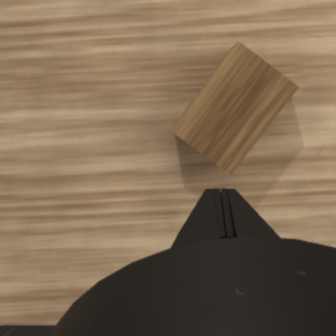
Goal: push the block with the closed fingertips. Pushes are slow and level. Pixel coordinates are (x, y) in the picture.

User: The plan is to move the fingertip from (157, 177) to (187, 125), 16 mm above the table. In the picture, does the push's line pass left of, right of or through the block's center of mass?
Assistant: Left of it

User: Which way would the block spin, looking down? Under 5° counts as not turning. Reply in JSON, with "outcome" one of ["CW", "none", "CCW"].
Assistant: {"outcome": "CW"}
